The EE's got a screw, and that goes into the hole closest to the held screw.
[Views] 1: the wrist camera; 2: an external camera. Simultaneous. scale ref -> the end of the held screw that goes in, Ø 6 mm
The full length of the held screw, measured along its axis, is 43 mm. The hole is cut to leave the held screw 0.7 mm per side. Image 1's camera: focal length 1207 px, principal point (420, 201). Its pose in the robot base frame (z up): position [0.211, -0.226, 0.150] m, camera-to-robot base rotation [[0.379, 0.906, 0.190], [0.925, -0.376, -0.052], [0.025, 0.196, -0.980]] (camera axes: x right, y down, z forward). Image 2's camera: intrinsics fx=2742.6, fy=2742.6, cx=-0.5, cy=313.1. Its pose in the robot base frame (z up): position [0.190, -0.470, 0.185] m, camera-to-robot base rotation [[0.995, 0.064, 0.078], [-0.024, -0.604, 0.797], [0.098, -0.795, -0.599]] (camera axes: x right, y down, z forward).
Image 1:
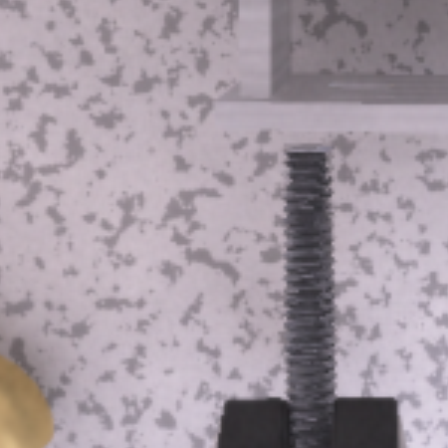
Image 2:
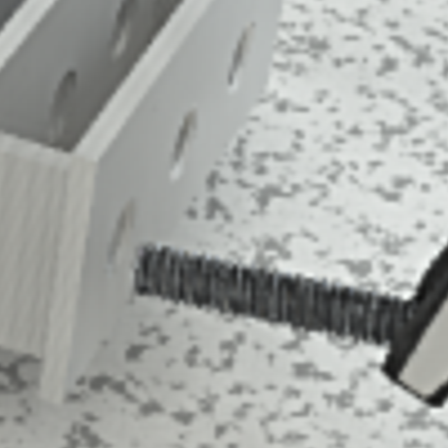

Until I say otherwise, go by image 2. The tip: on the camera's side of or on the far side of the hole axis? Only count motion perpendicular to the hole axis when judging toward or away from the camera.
Camera's side

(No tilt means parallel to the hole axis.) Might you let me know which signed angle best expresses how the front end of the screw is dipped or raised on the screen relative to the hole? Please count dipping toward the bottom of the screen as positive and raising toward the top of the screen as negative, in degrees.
+5°

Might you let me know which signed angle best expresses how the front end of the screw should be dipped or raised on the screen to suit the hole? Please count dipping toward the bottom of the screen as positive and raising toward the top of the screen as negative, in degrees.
-5°

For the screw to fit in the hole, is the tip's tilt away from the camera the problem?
Yes

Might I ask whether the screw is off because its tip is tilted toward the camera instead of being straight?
No
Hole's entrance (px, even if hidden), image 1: (362, 109)
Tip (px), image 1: (307, 145)
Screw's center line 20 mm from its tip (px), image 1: (310, 325)
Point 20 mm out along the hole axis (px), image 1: (360, 286)
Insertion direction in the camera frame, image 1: [0.02, -0.98, -0.20]
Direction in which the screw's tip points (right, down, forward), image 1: [0.00, -0.99, -0.10]
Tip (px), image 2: (138, 267)
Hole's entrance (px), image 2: (121, 237)
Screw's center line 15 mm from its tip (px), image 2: (278, 297)
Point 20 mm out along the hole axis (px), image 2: (300, 293)
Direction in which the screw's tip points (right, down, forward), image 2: [-0.94, -0.21, 0.28]
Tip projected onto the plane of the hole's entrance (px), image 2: (103, 256)
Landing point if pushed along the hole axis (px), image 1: (307, 109)

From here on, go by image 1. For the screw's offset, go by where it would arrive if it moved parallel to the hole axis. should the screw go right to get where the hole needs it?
yes

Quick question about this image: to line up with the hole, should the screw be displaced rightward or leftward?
It should be displaced rightward.
